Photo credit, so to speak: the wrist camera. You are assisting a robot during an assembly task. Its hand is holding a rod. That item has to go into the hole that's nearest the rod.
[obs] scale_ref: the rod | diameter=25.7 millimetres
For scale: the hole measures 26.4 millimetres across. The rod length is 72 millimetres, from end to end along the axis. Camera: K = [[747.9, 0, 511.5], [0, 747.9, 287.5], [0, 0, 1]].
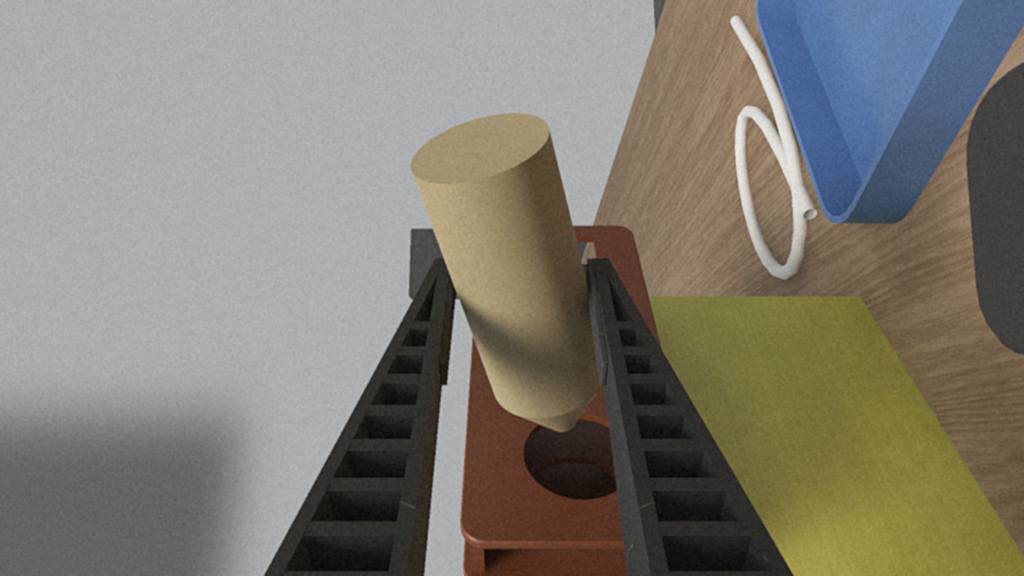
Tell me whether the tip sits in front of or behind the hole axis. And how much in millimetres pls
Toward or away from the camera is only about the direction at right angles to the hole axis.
behind, 3 mm

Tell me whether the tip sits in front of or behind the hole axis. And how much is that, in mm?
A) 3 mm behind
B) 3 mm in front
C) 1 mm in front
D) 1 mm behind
A

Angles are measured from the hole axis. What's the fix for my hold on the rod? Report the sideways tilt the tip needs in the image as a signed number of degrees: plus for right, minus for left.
-14°

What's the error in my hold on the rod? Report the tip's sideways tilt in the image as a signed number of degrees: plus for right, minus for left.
14°
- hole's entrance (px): [579, 453]
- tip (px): [563, 422]
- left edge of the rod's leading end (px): [551, 423]
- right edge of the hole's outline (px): [636, 458]
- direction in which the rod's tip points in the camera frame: [0.25, 0.78, 0.57]
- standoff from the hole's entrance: 7 mm
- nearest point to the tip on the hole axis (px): [581, 432]
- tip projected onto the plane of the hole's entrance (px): [562, 443]
